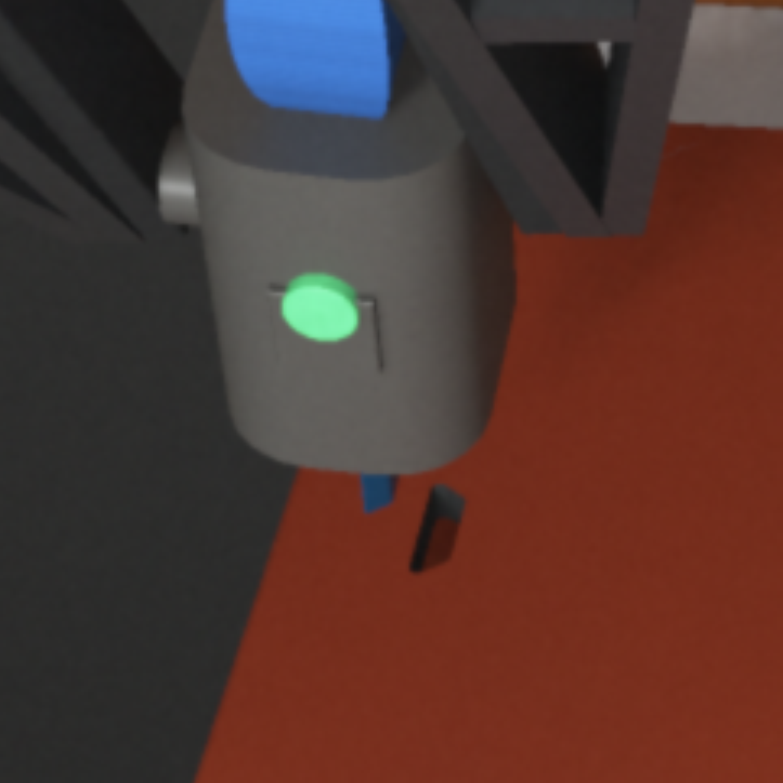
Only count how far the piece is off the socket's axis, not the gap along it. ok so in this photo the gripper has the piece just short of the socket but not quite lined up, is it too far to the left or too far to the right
too far to the left

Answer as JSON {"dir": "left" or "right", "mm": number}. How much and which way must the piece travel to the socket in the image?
{"dir": "right", "mm": 2}

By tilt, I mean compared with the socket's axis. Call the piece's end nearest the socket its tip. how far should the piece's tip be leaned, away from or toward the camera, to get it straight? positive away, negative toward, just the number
-10°

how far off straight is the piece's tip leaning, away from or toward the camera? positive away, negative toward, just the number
+10°

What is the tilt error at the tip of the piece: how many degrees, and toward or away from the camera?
10° away from the camera

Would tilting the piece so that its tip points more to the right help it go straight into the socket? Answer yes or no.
yes

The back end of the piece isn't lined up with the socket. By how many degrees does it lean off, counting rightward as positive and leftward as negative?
+2°

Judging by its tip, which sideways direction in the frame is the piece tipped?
Left

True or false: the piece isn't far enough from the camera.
True

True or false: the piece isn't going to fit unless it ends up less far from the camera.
False

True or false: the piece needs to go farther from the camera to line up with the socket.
True
